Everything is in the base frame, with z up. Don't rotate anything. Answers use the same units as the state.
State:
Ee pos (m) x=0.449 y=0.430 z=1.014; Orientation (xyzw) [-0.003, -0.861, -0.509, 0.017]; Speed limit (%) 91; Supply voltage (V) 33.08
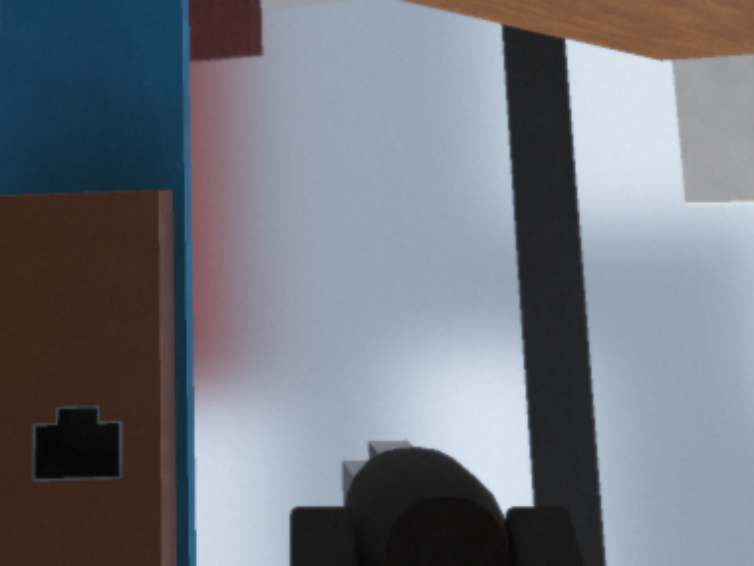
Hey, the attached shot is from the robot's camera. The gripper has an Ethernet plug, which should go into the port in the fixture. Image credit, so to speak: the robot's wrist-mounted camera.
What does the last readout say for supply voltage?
33.08 V
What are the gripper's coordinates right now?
x=0.449 y=0.430 z=1.014
